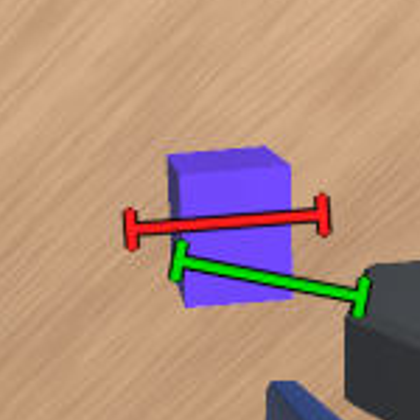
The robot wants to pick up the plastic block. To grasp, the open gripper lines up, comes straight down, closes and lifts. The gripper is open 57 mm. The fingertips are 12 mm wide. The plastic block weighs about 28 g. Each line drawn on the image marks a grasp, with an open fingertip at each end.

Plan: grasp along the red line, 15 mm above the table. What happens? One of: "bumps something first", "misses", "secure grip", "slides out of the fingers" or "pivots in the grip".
secure grip
